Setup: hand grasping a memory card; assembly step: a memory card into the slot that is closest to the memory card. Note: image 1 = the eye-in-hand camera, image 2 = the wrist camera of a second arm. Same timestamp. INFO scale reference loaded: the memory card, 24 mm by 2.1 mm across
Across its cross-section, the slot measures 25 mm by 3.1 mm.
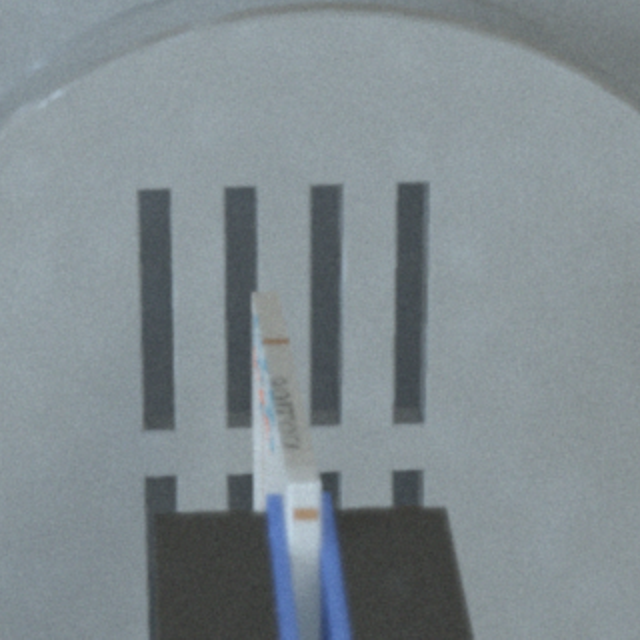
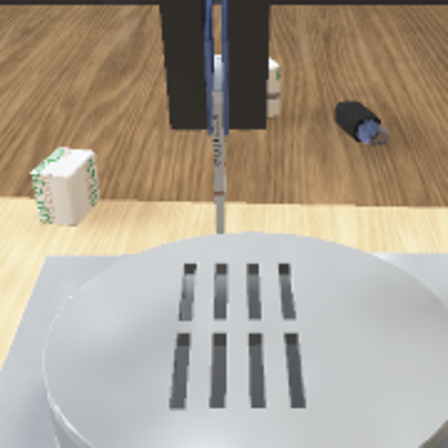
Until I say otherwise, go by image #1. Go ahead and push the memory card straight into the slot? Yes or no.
Yes. It's lined up and straight, so guide it straight in.
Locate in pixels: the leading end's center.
[265, 423]
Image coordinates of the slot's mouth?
[242, 310]
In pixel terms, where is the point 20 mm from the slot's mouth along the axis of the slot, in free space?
[258, 407]
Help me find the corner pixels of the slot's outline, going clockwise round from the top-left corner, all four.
[225, 188], [257, 187], [259, 428], [227, 429]
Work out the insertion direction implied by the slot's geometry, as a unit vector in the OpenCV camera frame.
[0.00, -0.27, 0.96]
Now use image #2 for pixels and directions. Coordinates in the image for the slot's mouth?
[221, 290]
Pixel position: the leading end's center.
[220, 208]
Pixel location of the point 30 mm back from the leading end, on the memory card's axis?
[218, 81]
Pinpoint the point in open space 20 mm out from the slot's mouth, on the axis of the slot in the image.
[219, 218]
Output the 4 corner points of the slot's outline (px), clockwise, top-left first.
[215, 263], [227, 263], [226, 319], [213, 319]
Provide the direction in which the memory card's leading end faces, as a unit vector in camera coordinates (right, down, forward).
[0.01, 0.84, 0.54]
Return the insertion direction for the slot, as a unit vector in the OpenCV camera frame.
[0.01, 0.84, 0.54]
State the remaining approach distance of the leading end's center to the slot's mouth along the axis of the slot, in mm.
23 mm
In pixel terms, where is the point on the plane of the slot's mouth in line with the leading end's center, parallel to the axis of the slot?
[222, 290]
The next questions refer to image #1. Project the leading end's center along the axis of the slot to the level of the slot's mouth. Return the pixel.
[246, 311]
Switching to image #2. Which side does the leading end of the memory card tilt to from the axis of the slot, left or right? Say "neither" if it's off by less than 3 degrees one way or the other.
neither
